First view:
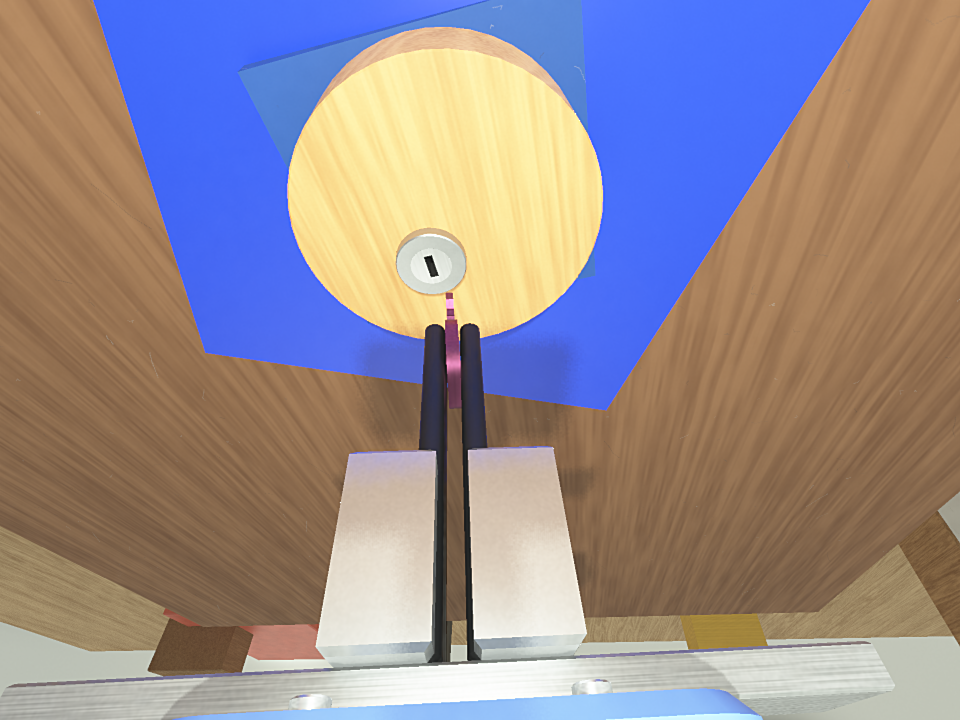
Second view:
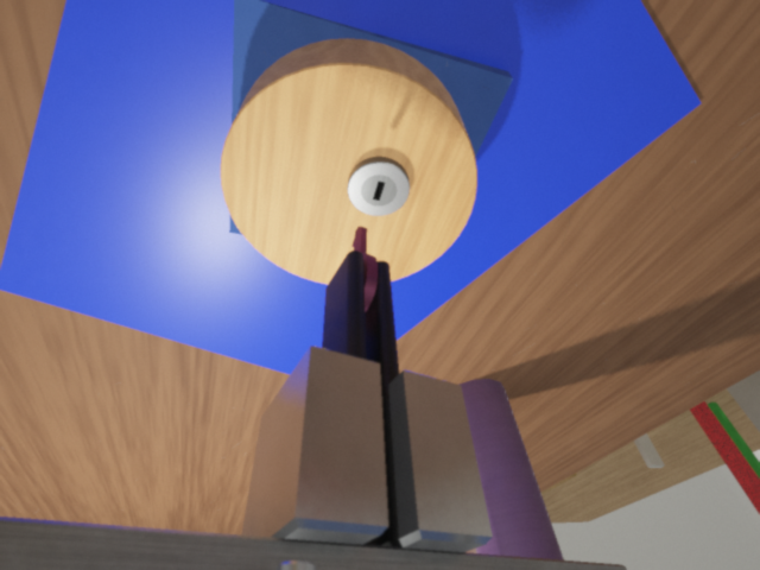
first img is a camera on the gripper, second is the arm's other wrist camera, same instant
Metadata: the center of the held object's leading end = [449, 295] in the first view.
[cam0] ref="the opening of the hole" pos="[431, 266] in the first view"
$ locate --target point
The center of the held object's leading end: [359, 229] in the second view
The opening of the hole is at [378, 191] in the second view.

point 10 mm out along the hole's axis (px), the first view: [430, 284]
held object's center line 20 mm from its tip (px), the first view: [451, 341]
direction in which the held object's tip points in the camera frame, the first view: [-0.08, -0.70, 0.71]
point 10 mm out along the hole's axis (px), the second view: [379, 206]
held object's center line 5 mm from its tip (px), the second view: [359, 239]
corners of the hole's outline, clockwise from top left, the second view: [378, 180], [385, 182], [379, 201], [372, 199]
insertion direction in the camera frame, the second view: [-0.03, -0.71, 0.70]
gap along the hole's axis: 21.9 mm
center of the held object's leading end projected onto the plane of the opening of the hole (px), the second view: [359, 193]
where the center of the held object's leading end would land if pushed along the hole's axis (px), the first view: [448, 254]
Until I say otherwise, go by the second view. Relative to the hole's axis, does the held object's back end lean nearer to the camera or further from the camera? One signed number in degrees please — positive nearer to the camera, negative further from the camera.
0
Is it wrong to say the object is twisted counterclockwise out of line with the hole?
Yes
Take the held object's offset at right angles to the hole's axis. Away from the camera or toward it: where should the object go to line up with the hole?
Toward it
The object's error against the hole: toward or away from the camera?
Away
